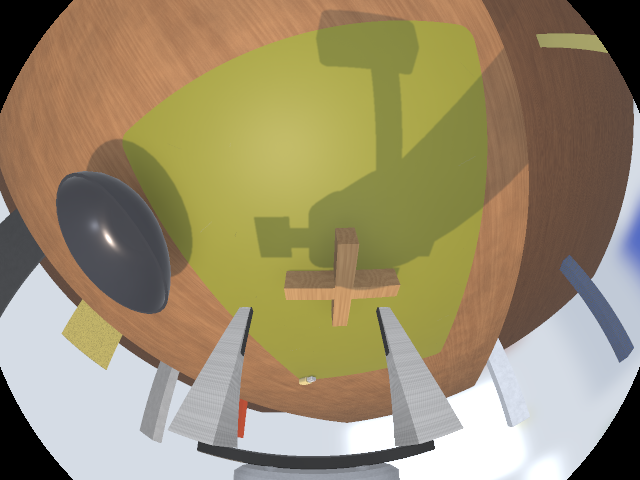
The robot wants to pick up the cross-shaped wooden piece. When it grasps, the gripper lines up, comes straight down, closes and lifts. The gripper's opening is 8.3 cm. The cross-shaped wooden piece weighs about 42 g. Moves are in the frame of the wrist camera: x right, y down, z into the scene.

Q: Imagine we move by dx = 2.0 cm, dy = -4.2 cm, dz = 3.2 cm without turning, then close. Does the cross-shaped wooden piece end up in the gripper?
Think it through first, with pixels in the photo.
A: Open fingertips: [287, 244] and [391, 244]
Their height above the table: 1.2 cm
Way in: clear.
The fingers overlap it by 1.0 cm from their tips.
Width at the pads: 1.5 cm
Once gripped, the pads press on it head-on.
Weight: about 42 g
Center of mass: [342, 284], 4.6 cm horizontally from the middle of where it's gripped
The pads can hold that.
Answer: Yes
